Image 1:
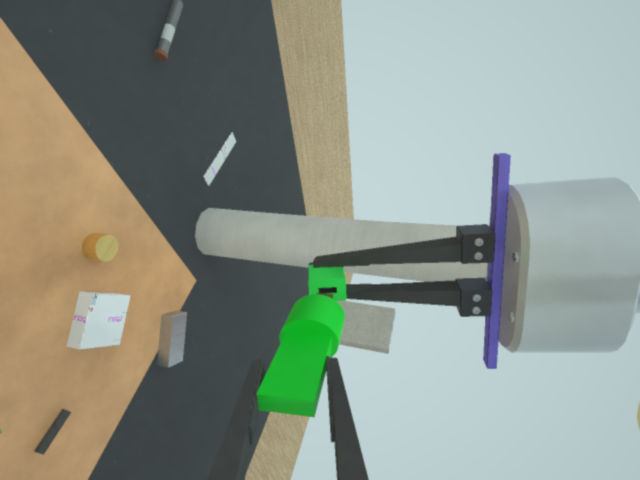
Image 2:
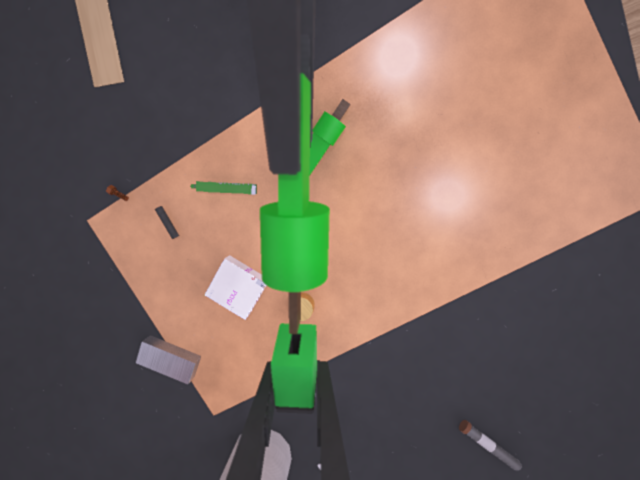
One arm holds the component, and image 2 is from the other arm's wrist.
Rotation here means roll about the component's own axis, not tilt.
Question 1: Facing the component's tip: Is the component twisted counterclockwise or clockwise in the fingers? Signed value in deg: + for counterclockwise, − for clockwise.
-1
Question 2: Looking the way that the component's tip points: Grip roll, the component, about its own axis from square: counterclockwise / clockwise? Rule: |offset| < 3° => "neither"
neither
